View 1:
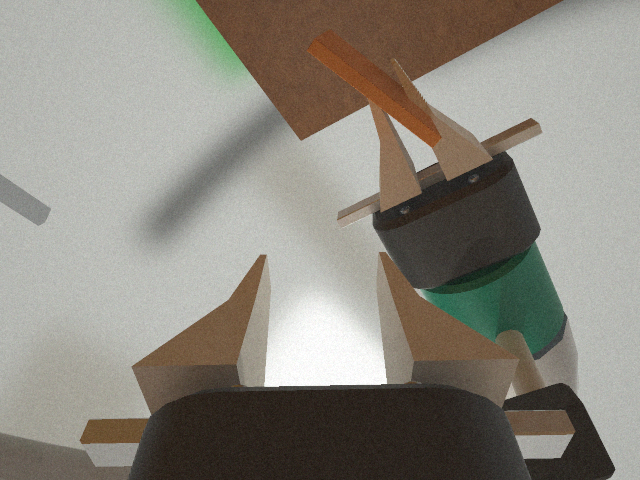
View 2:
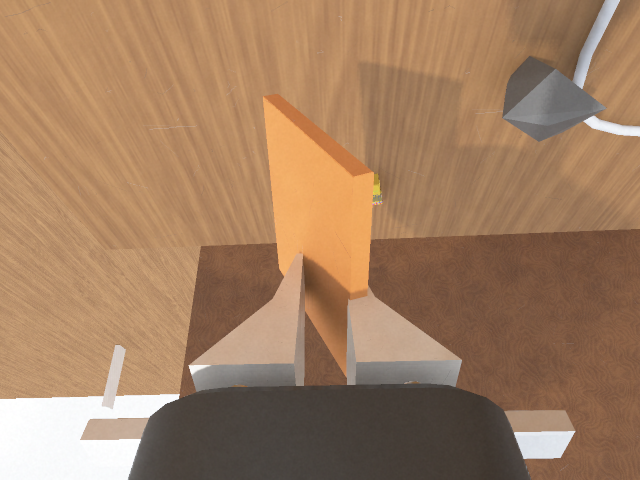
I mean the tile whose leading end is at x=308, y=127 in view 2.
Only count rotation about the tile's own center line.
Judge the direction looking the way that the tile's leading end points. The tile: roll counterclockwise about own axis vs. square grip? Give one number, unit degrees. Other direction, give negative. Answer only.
-24
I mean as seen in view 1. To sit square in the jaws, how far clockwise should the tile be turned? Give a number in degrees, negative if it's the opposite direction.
24
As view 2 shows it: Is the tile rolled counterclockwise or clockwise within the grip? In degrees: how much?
Counterclockwise, 24 deg
